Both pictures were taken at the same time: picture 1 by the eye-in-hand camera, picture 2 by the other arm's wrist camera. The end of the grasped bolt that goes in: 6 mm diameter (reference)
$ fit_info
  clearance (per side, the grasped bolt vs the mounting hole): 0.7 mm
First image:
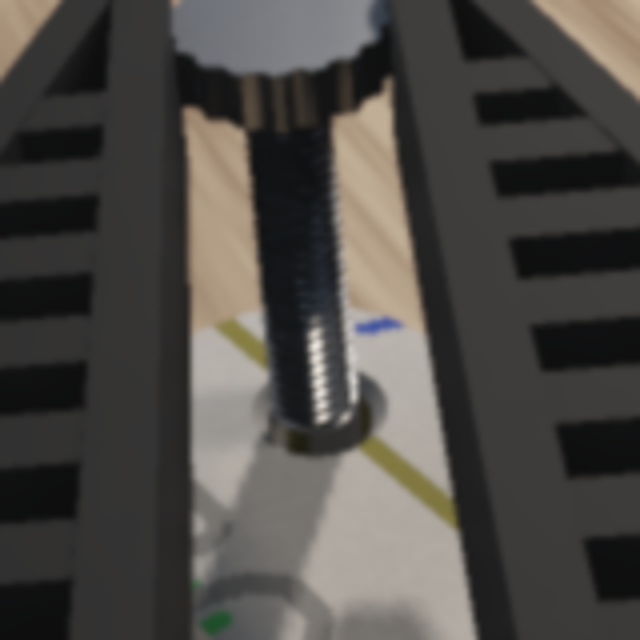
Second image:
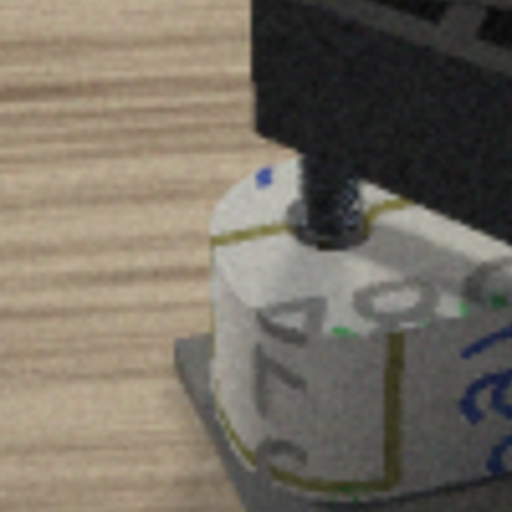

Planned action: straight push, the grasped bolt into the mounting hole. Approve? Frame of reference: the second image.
Yes. It's lined up and straight, so slide it straight in.
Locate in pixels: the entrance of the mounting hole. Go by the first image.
(319, 409)
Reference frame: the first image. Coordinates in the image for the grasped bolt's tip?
(314, 405)
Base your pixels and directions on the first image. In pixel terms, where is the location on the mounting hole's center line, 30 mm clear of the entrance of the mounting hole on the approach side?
(285, 21)
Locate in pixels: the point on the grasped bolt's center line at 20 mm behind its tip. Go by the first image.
(291, 153)
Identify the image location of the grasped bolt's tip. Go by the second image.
(329, 220)
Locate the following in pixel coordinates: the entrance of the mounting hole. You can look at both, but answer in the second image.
(332, 220)
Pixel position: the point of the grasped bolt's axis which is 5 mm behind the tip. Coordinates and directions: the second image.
(329, 178)
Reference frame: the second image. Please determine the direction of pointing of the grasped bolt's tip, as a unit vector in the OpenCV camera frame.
[0.05, 0.75, 0.65]
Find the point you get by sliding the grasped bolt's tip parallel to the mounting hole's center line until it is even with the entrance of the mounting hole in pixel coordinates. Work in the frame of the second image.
(329, 221)
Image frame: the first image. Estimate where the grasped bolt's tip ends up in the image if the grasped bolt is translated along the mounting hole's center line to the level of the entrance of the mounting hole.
(314, 407)
